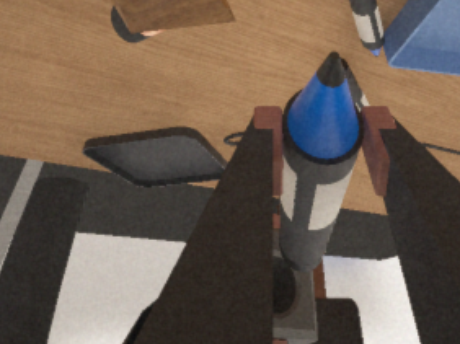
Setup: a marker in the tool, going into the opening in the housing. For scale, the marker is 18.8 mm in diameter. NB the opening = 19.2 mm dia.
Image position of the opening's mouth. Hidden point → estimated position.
[277, 282]
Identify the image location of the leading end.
[301, 243]
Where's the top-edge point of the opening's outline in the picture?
[277, 255]
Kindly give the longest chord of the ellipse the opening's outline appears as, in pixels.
58
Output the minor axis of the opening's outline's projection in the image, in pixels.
41
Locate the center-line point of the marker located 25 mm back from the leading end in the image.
[305, 224]
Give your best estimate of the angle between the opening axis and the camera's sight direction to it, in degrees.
25
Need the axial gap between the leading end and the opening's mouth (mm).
23.8
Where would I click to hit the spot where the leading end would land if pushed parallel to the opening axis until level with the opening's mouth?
[280, 261]
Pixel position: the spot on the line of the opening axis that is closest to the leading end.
[299, 265]
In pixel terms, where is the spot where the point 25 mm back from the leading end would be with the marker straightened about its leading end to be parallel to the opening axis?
[329, 220]
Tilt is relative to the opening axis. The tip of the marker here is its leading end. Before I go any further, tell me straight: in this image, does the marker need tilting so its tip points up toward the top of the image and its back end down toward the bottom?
No
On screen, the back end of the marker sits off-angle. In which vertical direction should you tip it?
Up
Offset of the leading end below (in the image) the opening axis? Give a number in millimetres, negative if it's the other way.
-7.4
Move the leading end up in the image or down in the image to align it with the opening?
down
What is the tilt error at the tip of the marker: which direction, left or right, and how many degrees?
Right, 21°
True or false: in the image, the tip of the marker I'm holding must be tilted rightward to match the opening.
False
